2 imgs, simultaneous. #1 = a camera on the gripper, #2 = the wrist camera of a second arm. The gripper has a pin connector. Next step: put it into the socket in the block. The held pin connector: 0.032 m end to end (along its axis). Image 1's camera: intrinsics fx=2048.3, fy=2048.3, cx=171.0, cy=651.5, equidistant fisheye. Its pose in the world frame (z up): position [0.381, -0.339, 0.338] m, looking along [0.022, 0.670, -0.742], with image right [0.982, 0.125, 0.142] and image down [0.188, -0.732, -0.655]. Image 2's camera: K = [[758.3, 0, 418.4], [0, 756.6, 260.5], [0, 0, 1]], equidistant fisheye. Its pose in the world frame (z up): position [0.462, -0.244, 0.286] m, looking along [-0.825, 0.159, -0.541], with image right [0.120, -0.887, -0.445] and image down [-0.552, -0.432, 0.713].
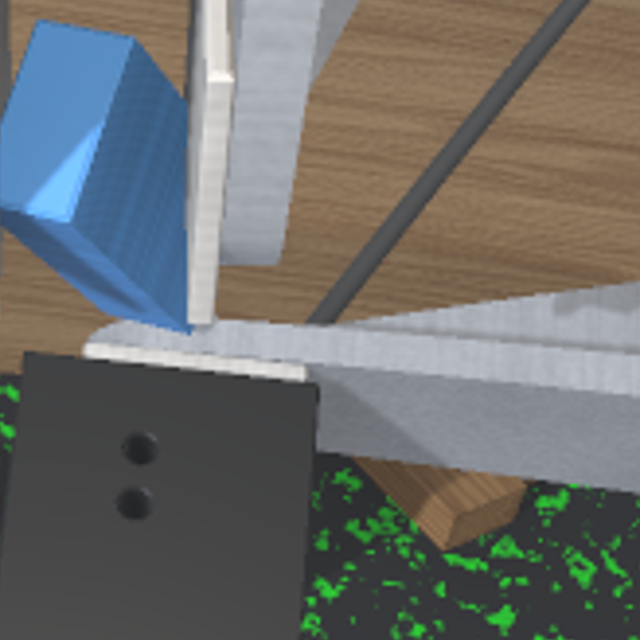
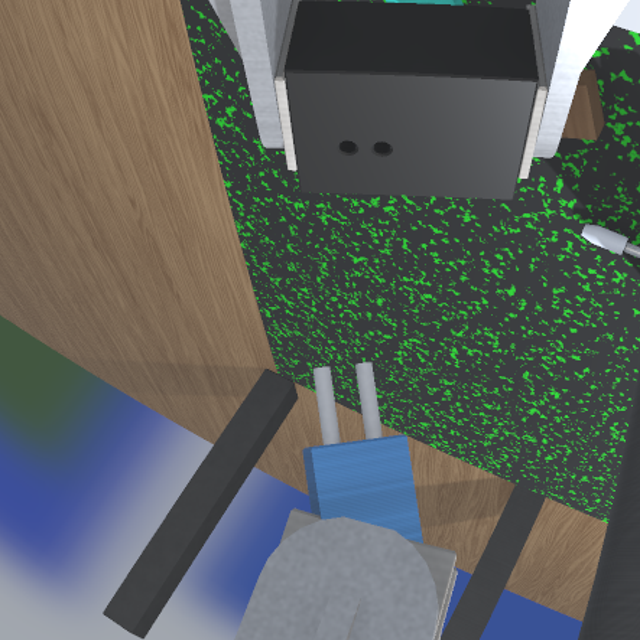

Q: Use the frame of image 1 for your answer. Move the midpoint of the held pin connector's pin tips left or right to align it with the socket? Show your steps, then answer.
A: Tip at (213, 285), socket at (138, 475)
Gap along the axis ≈ 36.9 mm
Pushed straight in, it lands at (173, 475)
Its miss has a component of 34.8 px right
Scale that way ≈ 11.67 px/mm
Offset = 34.8 / 11.67 = 3.0 mm
=> Left
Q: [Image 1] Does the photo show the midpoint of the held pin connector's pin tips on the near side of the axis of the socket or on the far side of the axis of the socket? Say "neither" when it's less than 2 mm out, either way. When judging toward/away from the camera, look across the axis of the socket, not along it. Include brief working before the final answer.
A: Image 1: tip at (213, 285), socket at (138, 475)
Image 2: tip at (342, 365), socket at (364, 148)
Let g be the gap along the axis, d the offset away from image 1's camera, and s the offset to the right in image 1
s ≈ 3.0 mm
In image 1 it looks 13.8 mm out along the axis: 0.36 g + 0.93 d - 0.02 s = 13.8
In image 2 it looks 25.3 mm out along the axis: 0.74 g - 0.67 s = 25.3
Solving: g = 36.9 mm, d = 0.6 mm
=> neither
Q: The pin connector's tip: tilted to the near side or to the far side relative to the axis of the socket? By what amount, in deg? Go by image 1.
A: 13° to the far side
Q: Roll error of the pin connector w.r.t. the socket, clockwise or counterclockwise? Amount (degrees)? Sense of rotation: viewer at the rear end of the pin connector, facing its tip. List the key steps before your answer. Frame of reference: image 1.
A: Across its tip, its midline runs from (197, 332) to (228, 239)
Matched to the socket, that would run from (210, 334) to (216, 237)
So it's rolled about 15° clockwise
=> 15° clockwise
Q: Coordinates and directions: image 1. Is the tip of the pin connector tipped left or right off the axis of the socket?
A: Right
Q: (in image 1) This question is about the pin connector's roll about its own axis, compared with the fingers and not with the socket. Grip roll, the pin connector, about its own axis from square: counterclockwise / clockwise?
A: Clockwise
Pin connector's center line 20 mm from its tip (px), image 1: (122, 190)
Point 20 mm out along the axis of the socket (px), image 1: (153, 382)
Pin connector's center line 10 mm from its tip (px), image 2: (354, 450)
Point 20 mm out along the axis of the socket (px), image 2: (355, 260)
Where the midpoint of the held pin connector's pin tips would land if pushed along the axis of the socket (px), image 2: (361, 134)
